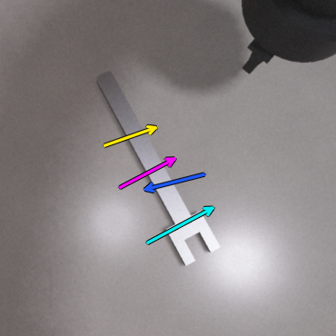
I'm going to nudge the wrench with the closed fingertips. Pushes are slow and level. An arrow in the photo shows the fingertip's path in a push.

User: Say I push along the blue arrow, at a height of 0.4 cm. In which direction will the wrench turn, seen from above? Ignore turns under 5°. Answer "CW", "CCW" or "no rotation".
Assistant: CW

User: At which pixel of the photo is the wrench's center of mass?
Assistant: [155, 172]

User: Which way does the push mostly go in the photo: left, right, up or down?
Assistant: left
